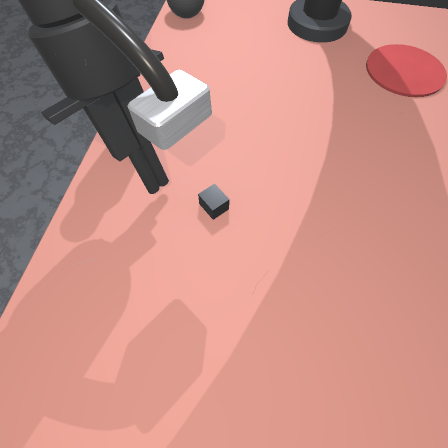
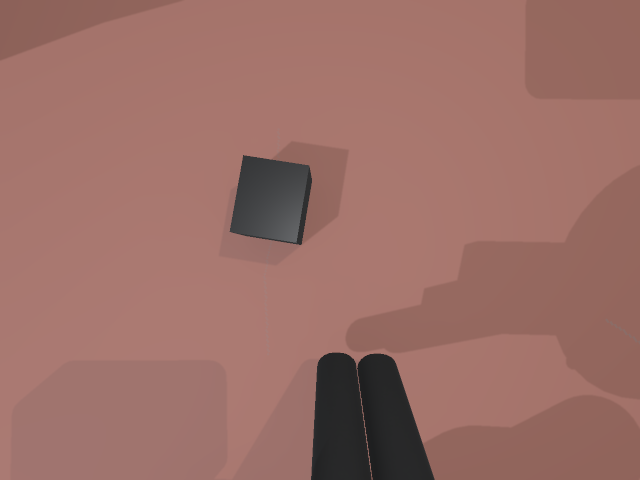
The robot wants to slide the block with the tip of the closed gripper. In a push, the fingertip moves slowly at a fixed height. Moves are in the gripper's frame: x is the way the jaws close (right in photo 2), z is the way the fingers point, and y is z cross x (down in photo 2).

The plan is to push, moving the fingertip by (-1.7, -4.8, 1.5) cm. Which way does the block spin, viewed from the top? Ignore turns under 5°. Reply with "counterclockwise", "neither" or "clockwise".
counterclockwise

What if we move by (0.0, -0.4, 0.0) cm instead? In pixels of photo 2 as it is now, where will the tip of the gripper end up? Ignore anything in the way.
(357, 352)

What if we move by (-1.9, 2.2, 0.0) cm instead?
(296, 421)

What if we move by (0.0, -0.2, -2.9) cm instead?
(368, 443)

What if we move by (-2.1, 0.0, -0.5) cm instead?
(286, 374)

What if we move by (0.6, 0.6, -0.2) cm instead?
(376, 387)

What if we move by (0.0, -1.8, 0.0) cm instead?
(359, 314)
